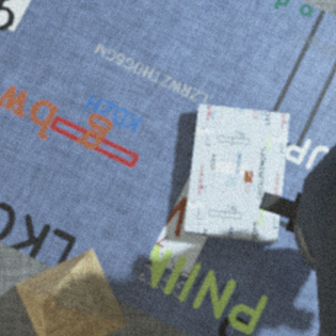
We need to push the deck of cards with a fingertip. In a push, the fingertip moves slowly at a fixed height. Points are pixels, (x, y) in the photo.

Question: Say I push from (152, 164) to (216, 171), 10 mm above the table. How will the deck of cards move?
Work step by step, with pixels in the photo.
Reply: In the photo, it goes mostly right.
The center of mass is at (237, 173).
The push's line passes through the center of mass.
Pushing right, through the center of mass, slides it with almost no turn.
Answer: It slides along with almost no turn.
